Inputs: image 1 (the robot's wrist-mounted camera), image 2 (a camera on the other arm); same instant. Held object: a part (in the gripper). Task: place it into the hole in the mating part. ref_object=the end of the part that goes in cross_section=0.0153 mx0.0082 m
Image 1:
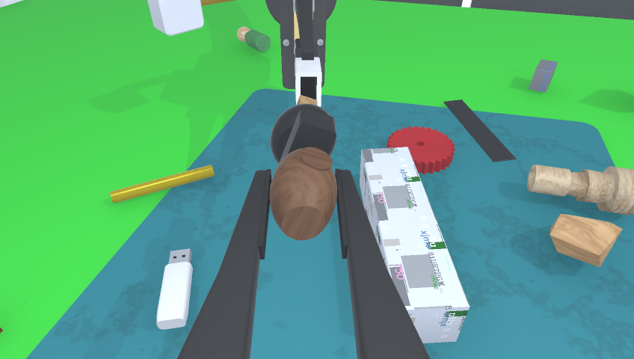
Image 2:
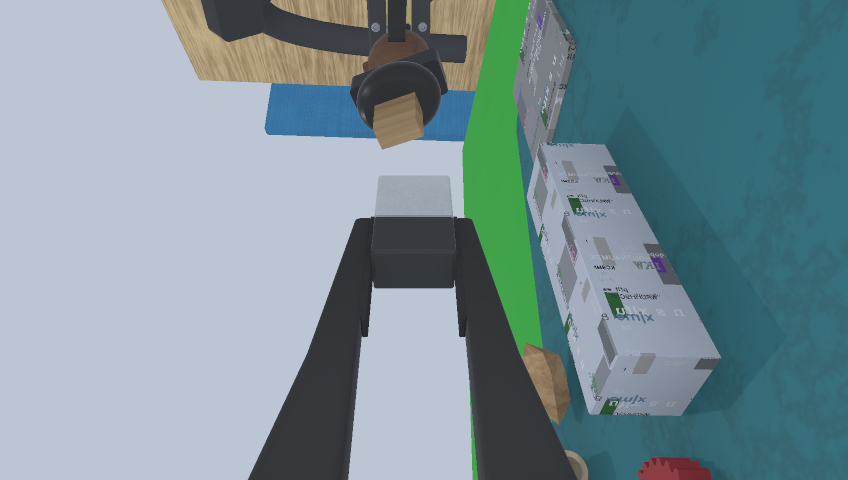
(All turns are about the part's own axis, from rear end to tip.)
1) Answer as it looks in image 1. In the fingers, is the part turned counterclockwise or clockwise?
clockwise
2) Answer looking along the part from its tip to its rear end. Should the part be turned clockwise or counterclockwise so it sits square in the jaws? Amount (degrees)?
clockwise, 20 degrees
